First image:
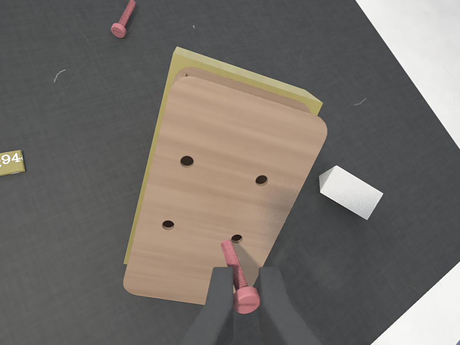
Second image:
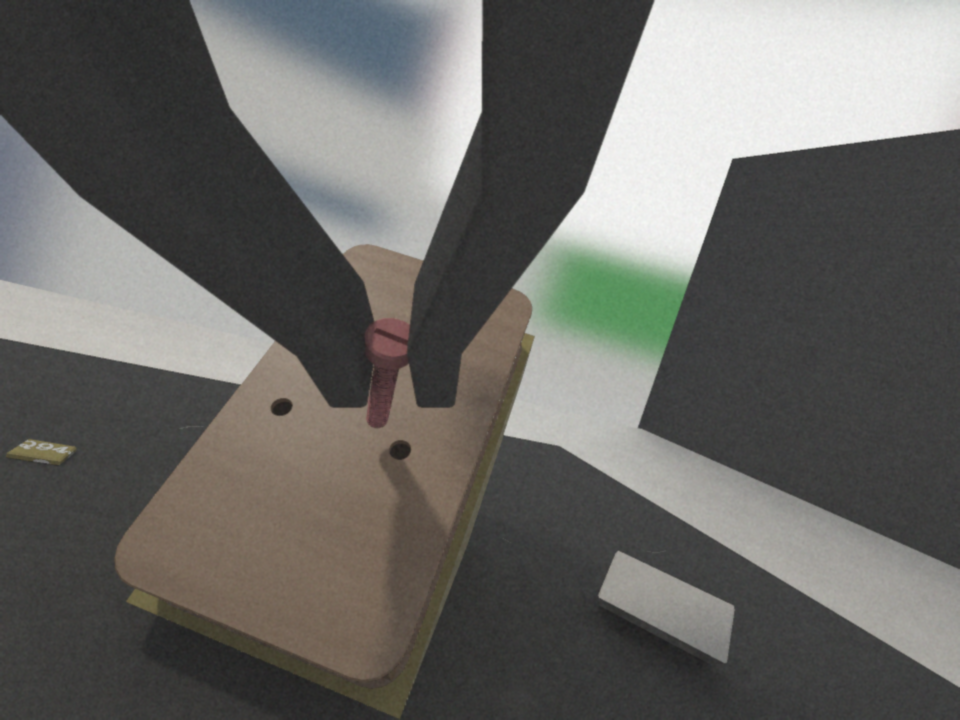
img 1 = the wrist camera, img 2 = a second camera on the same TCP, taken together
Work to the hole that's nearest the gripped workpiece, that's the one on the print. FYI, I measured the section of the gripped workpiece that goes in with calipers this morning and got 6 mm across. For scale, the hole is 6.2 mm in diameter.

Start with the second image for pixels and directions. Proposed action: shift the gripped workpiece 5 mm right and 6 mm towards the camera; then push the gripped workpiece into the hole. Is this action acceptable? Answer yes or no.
No. Swing the gripped workpiece's tail end 8 deg left and 2 deg away from the camera, pivoting on its tip. Then make that move, and push it straight in.
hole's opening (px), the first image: (236, 239)
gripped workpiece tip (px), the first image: (226, 243)
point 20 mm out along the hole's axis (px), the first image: (241, 266)
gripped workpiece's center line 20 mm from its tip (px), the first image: (236, 273)
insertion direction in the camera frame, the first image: [-0.10, -0.46, 0.88]
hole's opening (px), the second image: (400, 449)
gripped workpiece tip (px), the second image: (377, 419)
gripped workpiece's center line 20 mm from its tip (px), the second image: (384, 379)
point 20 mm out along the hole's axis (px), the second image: (397, 413)
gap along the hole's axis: 8 mm
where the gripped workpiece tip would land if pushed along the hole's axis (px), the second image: (379, 434)
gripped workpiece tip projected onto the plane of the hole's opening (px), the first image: (224, 233)
